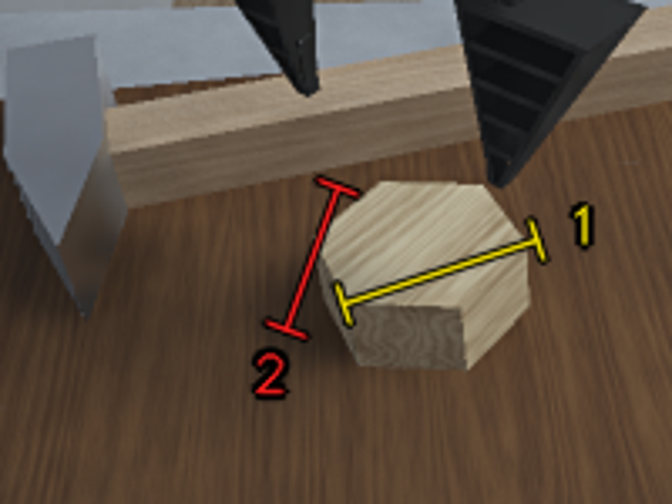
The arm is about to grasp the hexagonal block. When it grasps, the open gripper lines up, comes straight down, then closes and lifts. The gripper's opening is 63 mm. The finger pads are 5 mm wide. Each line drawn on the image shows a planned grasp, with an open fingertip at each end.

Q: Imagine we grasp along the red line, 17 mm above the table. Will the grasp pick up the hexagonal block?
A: No
